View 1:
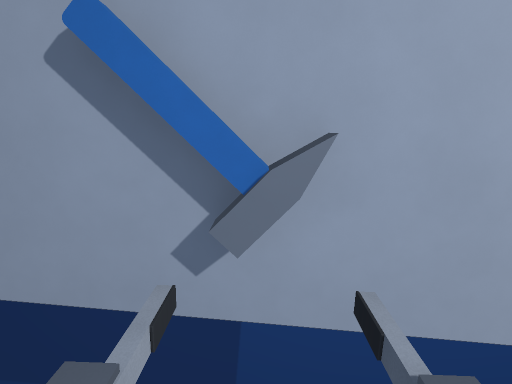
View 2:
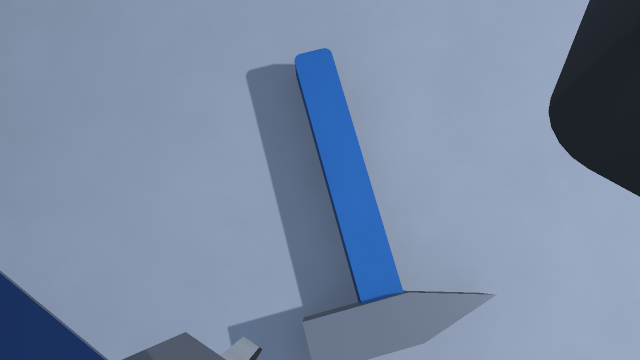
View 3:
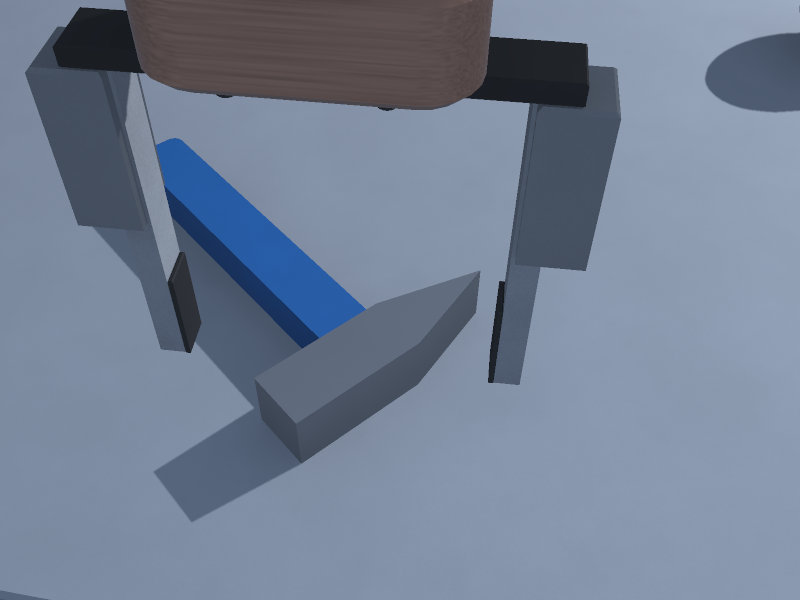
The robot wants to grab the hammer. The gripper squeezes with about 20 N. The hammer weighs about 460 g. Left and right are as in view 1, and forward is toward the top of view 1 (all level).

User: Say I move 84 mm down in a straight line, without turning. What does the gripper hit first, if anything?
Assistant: The table
